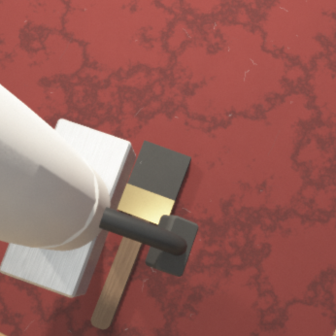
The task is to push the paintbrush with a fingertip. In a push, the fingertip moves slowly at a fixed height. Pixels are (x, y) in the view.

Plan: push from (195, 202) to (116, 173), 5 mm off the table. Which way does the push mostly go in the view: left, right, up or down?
left

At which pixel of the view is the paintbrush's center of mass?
(141, 218)

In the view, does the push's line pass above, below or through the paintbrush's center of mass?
Above it

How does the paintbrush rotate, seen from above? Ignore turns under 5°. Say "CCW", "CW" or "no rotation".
CCW
